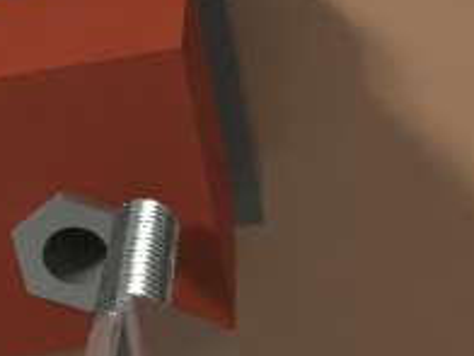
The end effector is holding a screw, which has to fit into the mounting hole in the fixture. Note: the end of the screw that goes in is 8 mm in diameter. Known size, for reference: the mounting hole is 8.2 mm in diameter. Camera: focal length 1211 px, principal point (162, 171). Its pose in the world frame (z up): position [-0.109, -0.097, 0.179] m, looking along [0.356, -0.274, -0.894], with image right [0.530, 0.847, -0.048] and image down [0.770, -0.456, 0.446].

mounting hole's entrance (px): (75, 256)
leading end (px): (145, 226)
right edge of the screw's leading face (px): (177, 232)
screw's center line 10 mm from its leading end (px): (139, 270)
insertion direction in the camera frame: [0.05, -0.45, 0.89]
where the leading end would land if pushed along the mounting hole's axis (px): (147, 217)
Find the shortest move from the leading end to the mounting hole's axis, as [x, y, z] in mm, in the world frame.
[0.2, -10.4, 0.0]
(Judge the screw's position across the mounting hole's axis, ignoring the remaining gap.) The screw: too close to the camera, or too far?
Too close
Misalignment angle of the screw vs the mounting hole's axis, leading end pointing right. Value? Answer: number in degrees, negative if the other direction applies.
0.9
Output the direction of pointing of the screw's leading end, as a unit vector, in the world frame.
[0.01, 0.01, -1.00]
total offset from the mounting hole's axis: 10 mm
